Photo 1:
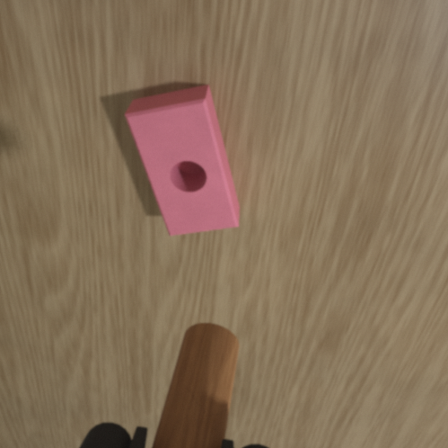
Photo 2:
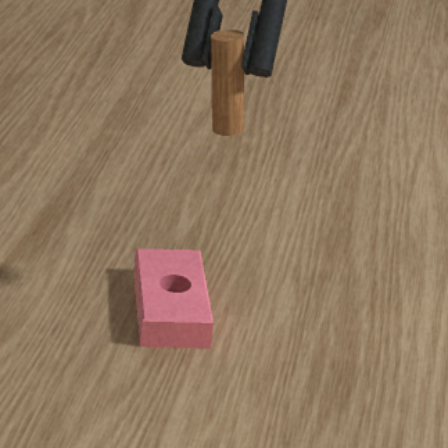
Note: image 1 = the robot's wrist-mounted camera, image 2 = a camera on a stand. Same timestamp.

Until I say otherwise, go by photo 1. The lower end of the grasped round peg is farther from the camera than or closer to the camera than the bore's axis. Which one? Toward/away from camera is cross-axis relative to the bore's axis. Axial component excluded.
Closer
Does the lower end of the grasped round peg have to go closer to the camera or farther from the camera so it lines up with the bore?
Farther
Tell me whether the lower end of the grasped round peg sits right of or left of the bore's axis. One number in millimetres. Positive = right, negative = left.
+16.0
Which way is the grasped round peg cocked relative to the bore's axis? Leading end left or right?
Right
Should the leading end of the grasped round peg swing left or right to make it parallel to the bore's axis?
Left
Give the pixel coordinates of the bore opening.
[188, 176]
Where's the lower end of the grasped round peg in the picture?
[211, 341]
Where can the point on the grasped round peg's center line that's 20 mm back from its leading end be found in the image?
[194, 419]
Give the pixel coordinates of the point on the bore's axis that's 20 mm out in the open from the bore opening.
[181, 204]
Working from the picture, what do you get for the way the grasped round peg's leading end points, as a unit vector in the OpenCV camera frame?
[0.19, -0.53, 0.83]
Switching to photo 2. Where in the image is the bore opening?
[175, 283]
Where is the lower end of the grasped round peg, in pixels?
[228, 129]
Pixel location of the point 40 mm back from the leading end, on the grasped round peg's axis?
[227, 45]
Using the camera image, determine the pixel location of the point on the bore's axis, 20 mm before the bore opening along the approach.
[178, 249]
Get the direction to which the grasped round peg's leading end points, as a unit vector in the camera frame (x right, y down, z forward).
[0.09, 0.87, 0.48]
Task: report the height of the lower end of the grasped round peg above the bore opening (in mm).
84.3 mm
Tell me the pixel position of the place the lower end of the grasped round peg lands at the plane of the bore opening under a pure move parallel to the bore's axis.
[211, 283]
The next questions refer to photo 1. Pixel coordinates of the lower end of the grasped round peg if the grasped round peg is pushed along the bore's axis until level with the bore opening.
[228, 169]
